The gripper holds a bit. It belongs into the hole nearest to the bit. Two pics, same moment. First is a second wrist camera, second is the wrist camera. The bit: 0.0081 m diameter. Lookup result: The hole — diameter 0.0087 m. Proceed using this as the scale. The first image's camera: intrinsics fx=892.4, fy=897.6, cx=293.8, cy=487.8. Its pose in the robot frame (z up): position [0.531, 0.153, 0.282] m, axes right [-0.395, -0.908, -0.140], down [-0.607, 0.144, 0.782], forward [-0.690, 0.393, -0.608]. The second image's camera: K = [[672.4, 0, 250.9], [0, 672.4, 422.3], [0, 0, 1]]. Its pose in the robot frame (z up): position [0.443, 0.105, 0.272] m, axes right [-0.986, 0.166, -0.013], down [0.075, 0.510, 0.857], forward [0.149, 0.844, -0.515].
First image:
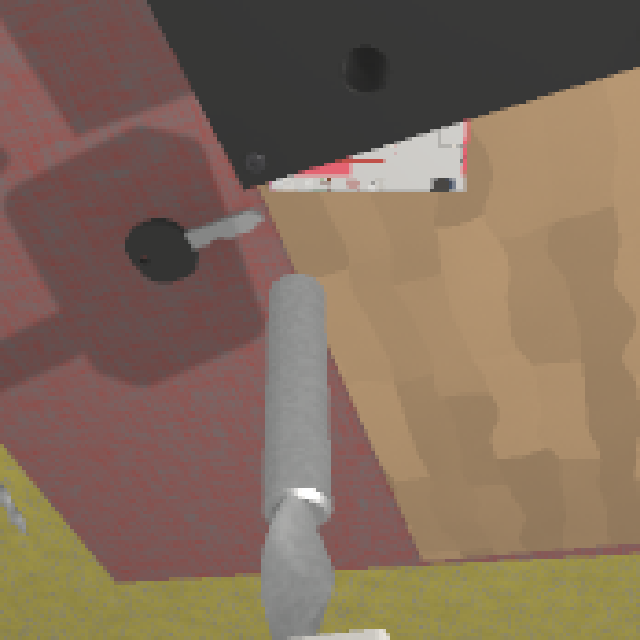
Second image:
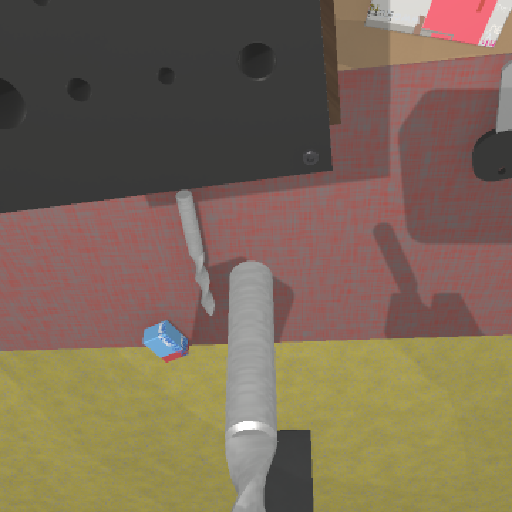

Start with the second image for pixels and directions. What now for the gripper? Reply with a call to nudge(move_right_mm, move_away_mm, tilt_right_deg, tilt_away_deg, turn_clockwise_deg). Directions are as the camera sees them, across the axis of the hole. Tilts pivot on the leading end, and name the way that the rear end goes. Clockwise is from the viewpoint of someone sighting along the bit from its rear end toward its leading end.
nudge(0.5, -4.1, -1, 8, 0)

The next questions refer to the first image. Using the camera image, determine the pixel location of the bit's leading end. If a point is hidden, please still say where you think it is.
(296, 293)

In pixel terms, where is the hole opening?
(365, 71)

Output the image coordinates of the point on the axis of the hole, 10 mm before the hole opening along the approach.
(360, 99)

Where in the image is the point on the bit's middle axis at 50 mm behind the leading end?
(297, 592)

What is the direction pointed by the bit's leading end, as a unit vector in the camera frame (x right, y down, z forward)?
[0.00, -0.78, 0.63]

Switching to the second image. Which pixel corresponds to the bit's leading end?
(251, 275)

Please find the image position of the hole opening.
(257, 61)

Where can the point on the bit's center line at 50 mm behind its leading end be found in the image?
(251, 499)

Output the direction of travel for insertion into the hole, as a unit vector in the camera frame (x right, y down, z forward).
[0.01, -0.86, 0.52]

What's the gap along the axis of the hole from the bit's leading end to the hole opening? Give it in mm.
63.0 mm

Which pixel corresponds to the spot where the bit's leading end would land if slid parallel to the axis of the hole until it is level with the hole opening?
(254, 78)

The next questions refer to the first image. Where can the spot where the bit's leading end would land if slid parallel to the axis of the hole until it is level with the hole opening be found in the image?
(343, 71)

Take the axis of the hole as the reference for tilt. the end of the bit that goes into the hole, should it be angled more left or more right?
right

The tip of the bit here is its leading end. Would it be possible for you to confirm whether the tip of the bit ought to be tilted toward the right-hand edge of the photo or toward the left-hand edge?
It ought to be tilted toward the right-hand edge.
